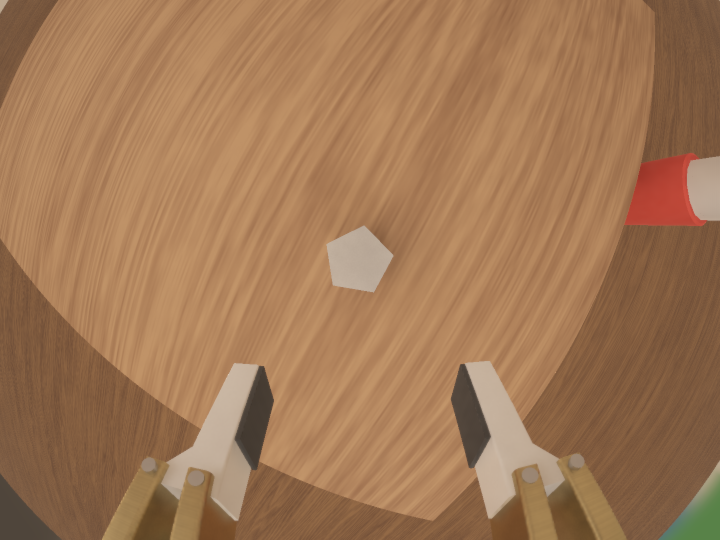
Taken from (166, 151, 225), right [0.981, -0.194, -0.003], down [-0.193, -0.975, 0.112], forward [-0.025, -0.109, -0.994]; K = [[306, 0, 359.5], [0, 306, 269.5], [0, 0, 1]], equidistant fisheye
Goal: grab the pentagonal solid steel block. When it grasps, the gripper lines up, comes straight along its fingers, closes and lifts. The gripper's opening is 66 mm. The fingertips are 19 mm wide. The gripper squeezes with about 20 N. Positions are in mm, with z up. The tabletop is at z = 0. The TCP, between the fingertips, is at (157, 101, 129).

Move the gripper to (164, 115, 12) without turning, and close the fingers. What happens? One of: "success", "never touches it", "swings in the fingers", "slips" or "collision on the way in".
success

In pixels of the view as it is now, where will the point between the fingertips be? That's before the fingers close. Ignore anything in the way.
(367, 287)

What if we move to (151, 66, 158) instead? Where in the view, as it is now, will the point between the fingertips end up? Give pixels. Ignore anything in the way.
(365, 515)

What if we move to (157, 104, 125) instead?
(360, 373)

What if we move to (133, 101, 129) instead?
(294, 396)

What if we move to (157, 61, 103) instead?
(378, 431)
